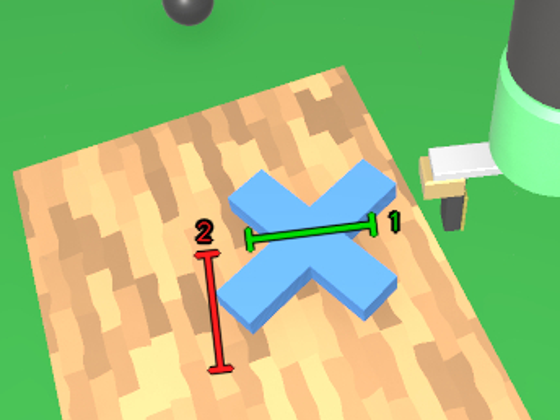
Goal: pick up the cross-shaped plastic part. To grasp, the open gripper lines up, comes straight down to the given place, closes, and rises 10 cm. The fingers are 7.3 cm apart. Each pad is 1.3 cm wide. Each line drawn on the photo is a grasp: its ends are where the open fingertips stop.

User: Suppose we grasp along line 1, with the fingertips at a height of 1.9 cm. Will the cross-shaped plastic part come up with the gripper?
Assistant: No
